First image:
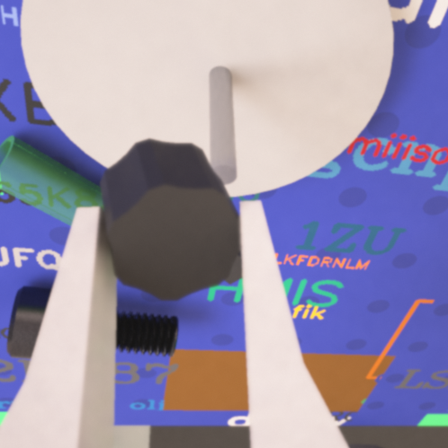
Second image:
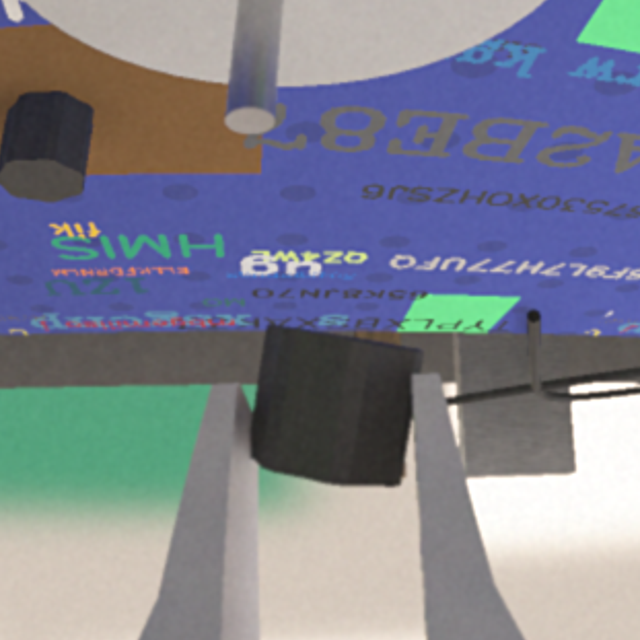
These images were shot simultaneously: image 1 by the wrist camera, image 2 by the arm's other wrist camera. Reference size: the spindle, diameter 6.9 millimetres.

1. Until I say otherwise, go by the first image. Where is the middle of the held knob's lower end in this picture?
(162, 192)
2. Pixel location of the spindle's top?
(223, 175)
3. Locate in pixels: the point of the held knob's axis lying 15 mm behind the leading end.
(174, 230)
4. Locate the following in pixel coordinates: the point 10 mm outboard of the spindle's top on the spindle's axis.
(224, 203)
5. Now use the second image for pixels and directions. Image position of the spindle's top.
(249, 121)
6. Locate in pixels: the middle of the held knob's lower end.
(347, 336)
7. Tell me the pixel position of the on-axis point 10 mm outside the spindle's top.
(245, 185)
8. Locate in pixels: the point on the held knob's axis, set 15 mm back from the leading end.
(331, 435)
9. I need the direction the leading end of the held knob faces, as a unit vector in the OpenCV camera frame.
[0.18, -0.98, -0.10]
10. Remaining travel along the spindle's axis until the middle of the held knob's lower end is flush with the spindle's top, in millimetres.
25.9 mm
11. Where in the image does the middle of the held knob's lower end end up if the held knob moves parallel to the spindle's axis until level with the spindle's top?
(346, 181)
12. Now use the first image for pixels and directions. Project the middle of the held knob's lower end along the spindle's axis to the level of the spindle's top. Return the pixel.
(167, 113)
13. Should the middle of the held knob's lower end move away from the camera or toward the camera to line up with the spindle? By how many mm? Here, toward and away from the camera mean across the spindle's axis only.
Away, 18.8 mm
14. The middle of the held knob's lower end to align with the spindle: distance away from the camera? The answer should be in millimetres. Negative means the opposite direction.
+18.8
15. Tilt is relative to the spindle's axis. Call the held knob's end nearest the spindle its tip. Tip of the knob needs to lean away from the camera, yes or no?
No
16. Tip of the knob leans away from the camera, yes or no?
Yes
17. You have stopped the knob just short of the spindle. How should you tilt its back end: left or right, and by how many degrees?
Left, 11.0°
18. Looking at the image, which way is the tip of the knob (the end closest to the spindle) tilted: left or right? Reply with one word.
left
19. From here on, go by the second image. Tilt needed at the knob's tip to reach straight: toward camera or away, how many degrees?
Away, 17.7°
